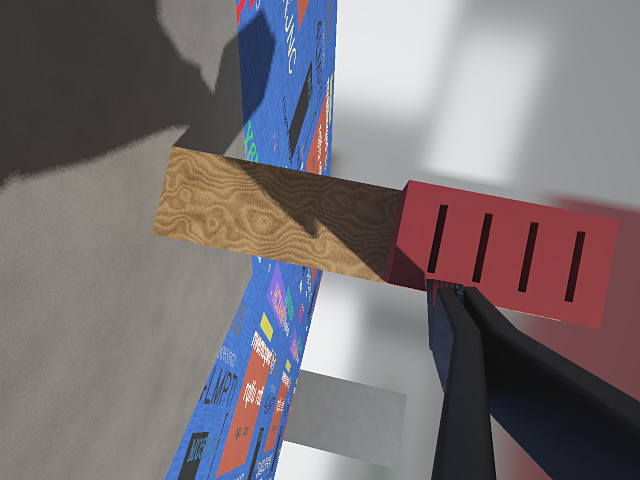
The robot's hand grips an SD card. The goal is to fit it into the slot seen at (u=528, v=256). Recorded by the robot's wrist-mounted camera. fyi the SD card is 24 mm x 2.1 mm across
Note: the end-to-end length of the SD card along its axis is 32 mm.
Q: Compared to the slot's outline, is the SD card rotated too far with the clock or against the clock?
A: against
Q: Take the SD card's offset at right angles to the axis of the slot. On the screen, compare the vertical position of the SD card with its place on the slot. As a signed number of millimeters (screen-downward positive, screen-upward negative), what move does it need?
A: -25.3 mm
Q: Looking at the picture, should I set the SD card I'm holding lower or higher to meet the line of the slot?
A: higher
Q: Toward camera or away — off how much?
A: 29.7 mm toward the camera.
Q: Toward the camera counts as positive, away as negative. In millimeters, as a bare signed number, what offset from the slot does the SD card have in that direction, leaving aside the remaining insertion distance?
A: 29.7
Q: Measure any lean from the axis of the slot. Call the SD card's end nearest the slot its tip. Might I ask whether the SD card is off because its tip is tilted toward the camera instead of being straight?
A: Yes
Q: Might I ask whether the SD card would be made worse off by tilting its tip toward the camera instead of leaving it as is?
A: Yes
